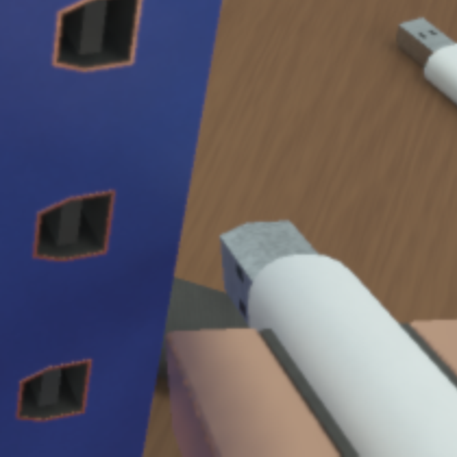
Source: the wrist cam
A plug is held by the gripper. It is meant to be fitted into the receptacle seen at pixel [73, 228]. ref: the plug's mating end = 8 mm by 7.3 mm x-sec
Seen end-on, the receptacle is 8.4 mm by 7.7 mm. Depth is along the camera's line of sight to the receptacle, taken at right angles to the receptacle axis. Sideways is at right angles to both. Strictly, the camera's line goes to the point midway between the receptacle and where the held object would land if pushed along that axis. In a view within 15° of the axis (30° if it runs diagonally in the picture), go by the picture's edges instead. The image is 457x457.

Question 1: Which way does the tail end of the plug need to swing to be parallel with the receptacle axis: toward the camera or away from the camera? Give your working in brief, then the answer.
If it were straight, the plug would be seen about 59° from end-on
It's seen about 32° from end-on
Its tail end leans 59 - 32 = 27° toward the camera, so its tip points away from the camera
Answer: away
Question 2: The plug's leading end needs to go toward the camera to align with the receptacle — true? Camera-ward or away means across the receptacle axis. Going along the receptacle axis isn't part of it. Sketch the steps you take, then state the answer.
Tip at (256, 259), receptacle at (73, 228)
Gap along the axis ≈ 3.6 mm
Pushed straight in, it lands at (237, 230)
Its miss has a component of 81.9 px away from the camera
Scale that way ≈ 6.13 px/mm
Offset = 81.9 / 6.13 = 13.4 mm
Answer: yes
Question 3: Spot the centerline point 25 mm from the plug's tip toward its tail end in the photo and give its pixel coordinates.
(372, 414)
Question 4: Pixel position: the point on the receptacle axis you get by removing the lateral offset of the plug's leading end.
(88, 258)
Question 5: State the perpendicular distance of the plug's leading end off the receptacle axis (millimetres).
20.0 mm
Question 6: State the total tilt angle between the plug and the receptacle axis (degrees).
27°
